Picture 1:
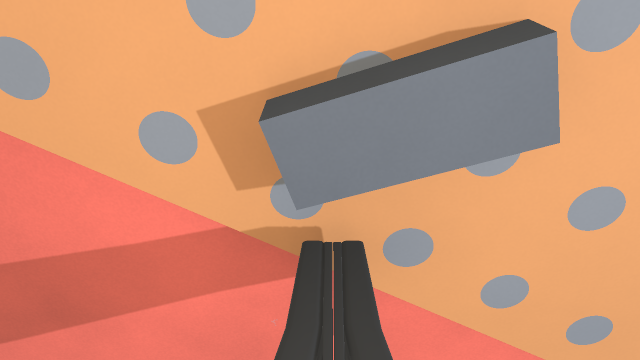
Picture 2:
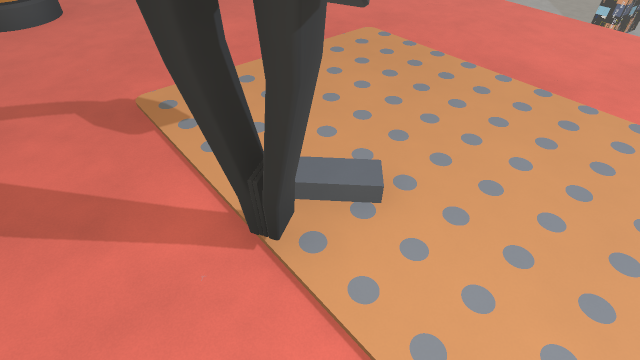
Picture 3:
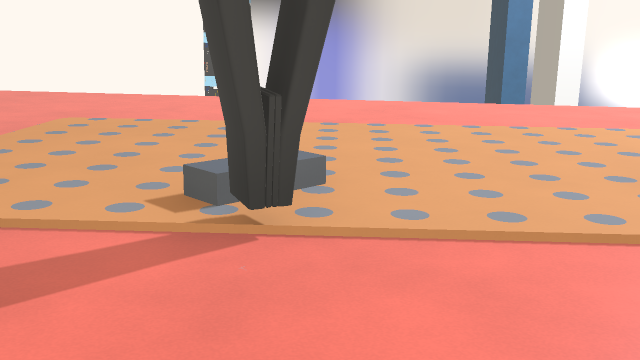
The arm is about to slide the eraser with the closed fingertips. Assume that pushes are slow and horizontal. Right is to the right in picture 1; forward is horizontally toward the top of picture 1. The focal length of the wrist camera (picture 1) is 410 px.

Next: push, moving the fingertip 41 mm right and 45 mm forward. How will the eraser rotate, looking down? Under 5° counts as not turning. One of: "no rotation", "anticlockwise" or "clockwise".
anticlockwise

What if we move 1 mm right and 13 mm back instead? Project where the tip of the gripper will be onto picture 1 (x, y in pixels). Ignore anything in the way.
[334, 305]

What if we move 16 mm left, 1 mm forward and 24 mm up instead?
[250, 351]
